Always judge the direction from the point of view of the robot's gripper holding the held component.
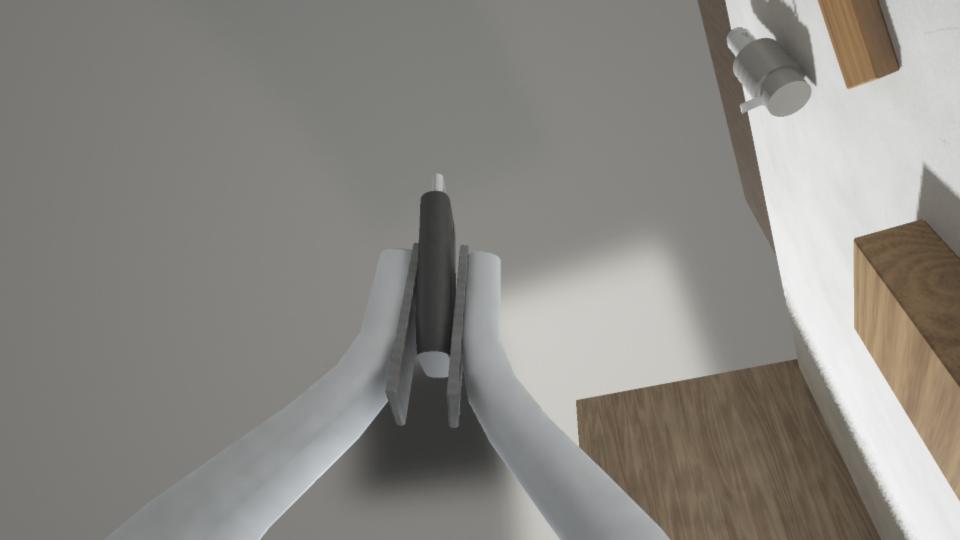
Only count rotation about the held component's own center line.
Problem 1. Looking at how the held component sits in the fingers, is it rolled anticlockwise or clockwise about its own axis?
anticlockwise
